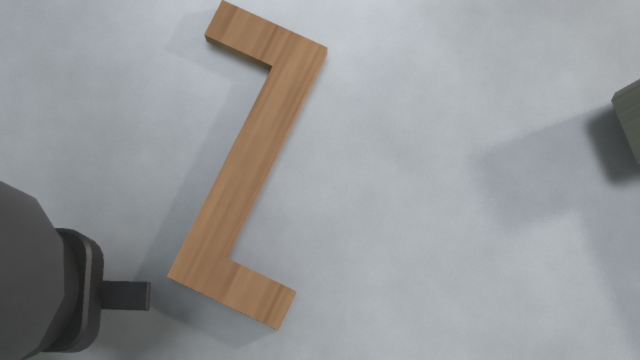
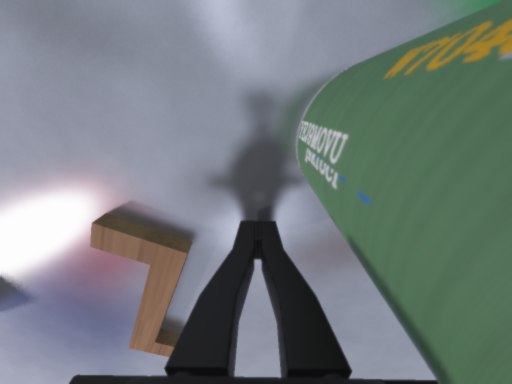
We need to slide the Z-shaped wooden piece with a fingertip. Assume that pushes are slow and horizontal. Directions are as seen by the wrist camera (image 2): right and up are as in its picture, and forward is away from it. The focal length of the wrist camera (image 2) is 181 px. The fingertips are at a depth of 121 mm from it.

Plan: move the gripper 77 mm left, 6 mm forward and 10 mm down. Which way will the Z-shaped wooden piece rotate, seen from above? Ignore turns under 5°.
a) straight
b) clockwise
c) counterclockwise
c
